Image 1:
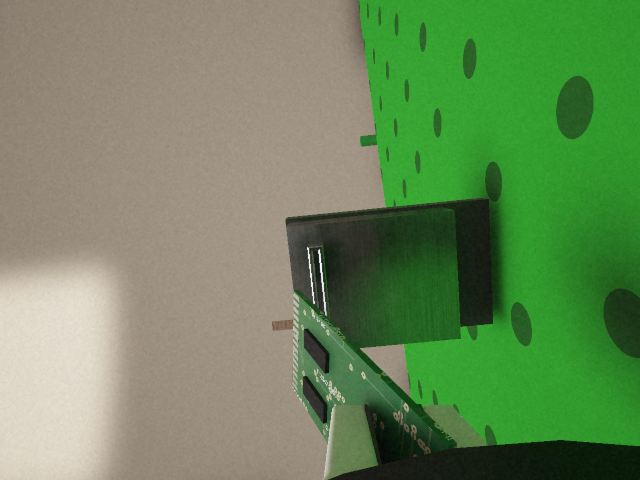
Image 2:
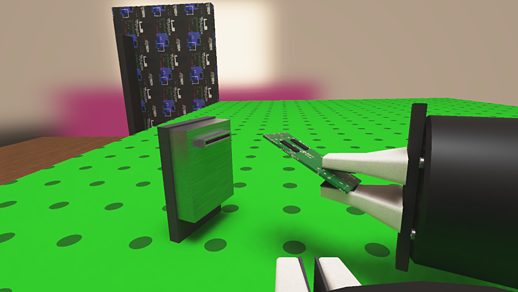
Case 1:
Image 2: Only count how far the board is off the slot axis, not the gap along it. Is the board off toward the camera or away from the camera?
toward the camera
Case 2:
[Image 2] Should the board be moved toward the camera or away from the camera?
away from the camera
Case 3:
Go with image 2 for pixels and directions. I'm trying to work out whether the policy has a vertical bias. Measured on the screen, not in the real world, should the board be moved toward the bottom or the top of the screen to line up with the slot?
Bottom
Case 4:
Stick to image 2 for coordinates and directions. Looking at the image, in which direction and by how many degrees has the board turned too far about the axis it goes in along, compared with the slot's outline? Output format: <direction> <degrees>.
clockwise 6
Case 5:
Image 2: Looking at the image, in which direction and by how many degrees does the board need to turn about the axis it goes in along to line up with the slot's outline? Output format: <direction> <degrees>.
counterclockwise 6
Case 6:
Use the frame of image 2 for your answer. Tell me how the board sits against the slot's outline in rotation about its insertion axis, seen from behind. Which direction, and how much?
Clockwise, 6 degrees
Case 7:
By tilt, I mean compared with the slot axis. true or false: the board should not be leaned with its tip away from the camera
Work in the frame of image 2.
true
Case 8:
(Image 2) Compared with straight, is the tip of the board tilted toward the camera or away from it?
The tip is tilted 4° away from the camera.
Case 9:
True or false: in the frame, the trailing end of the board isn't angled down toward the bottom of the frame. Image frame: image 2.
False
